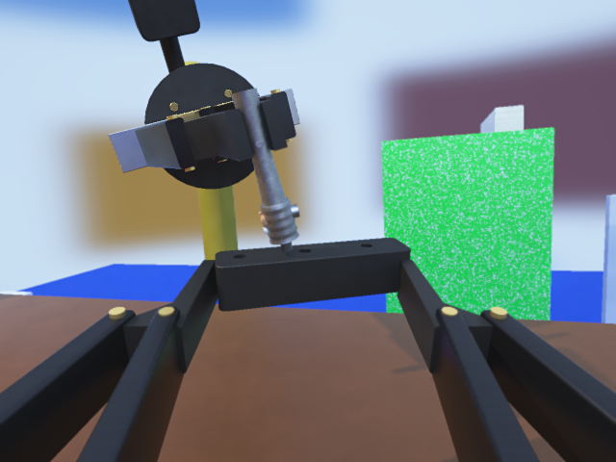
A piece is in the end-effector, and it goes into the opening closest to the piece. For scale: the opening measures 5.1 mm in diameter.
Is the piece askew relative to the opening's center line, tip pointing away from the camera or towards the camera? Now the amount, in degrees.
4 degrees away

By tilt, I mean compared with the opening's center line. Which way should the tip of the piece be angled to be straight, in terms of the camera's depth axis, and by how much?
Toward the camera, 4°

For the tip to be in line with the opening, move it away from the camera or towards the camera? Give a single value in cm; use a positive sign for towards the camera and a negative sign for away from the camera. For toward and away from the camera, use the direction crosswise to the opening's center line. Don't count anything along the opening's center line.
-0.36

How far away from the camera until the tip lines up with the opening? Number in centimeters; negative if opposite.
0.36

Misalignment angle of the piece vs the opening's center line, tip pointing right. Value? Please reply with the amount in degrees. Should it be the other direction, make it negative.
13
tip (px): (287, 250)
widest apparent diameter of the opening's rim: 12 px
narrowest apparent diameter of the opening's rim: 4 px
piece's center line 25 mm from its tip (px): (271, 191)
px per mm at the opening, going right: 2.4
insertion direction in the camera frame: [0.02, 0.96, 0.26]
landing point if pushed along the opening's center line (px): (287, 254)
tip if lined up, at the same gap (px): (305, 246)
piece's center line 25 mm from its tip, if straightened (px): (285, 189)
